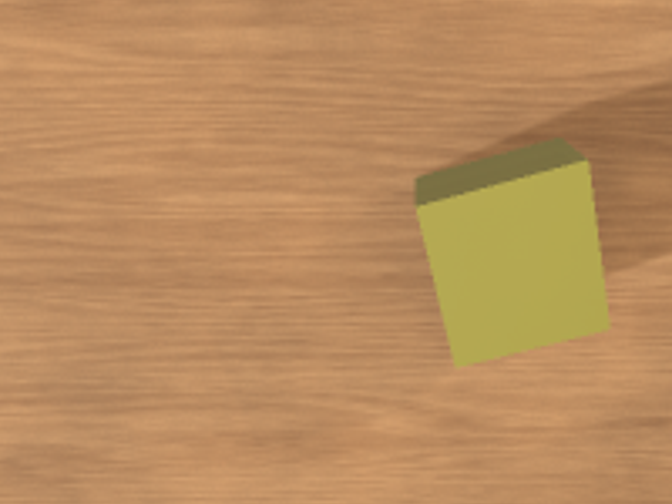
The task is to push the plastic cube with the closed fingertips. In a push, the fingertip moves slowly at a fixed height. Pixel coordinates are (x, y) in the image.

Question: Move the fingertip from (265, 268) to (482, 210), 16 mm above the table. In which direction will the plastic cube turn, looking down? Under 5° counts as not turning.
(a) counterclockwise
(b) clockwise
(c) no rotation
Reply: b
